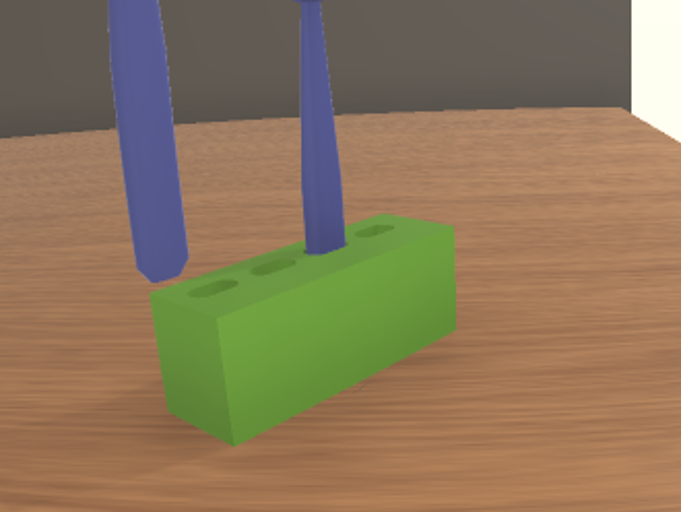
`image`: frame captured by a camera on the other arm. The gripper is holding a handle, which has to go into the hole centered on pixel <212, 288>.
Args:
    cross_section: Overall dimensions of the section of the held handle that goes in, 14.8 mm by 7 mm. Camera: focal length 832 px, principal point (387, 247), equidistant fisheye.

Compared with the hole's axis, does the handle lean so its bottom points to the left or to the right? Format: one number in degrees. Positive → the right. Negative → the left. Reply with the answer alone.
+1
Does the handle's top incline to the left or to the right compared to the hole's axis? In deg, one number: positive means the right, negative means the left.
-1
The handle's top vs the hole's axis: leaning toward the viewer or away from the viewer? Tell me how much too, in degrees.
Away, 1°
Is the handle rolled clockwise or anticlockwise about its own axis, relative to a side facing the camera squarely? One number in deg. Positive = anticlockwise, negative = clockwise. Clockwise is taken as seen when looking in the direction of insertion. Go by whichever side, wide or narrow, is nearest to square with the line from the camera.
+30
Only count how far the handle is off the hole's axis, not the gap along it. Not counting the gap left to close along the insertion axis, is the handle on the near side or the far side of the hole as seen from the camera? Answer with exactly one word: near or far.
near
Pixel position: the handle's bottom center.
(165, 277)
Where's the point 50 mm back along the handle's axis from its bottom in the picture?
(140, 78)
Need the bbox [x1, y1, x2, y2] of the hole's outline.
[186, 279, 238, 297]
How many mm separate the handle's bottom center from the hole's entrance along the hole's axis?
11.8 mm
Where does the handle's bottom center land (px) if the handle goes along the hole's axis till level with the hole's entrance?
(171, 320)
